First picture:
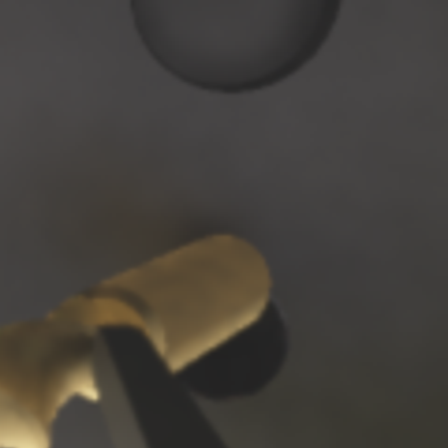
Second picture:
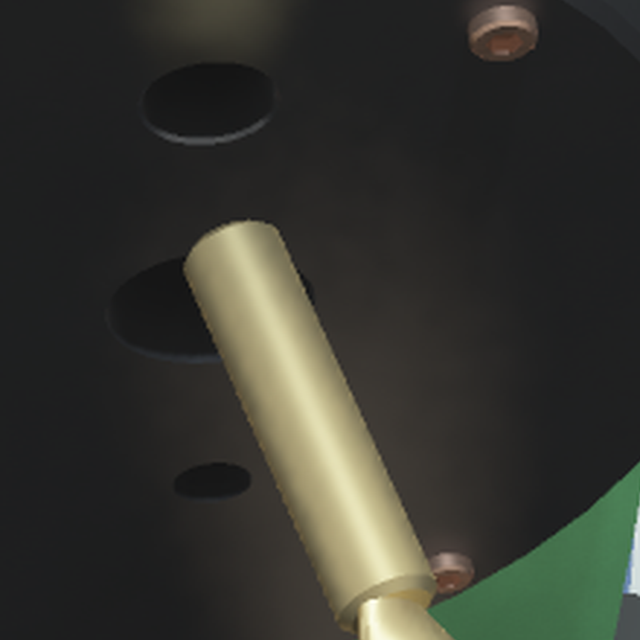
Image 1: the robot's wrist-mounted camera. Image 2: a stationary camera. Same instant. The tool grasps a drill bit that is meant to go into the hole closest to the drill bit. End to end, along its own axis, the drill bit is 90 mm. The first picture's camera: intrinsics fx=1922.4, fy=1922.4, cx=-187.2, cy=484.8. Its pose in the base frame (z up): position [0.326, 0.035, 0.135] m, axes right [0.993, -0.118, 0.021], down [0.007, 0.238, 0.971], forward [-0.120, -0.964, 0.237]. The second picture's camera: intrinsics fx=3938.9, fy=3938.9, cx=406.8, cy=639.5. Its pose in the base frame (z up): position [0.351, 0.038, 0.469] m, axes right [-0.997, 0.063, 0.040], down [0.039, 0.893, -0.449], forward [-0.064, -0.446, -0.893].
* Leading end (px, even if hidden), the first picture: (223, 282)
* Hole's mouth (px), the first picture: (225, 339)
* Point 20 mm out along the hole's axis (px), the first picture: (232, 374)
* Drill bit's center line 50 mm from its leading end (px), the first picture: (67, 365)
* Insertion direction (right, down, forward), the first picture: [0.17, -0.24, 0.96]
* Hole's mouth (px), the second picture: (209, 103)
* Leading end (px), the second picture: (228, 245)
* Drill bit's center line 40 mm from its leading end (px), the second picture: (389, 608)
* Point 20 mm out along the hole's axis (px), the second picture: (231, 289)
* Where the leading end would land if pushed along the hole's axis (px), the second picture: (217, 149)
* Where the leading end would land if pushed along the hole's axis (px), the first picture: (220, 268)

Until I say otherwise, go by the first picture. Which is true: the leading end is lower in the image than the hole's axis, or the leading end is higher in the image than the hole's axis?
Higher

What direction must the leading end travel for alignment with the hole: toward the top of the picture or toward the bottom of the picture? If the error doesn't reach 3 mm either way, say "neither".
Down

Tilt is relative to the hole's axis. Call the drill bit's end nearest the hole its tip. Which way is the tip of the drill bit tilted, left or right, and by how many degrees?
Right, 15.1 degrees

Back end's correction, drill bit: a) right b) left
a
